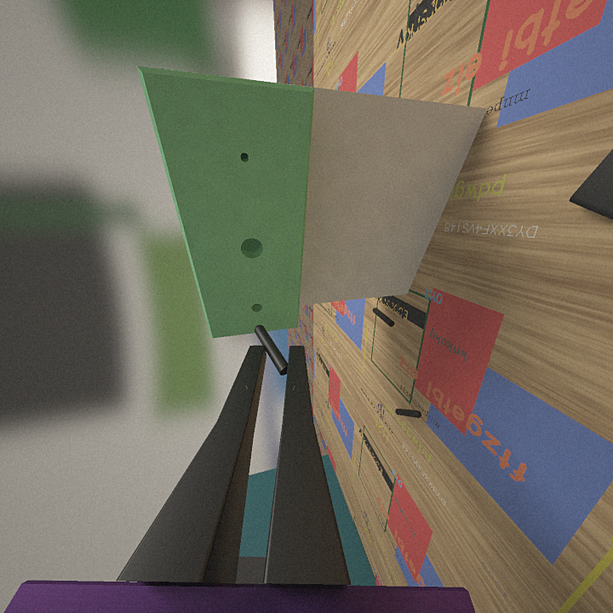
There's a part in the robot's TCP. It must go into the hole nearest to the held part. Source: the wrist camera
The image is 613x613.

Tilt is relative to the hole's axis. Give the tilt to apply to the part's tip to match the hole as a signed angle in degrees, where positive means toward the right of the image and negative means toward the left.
+17°
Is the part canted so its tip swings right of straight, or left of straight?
Left
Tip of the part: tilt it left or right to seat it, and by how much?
Right by 17°
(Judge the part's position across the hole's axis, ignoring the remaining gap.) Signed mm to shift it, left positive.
-0.9 mm
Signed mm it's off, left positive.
0.9 mm
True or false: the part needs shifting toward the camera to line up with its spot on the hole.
True
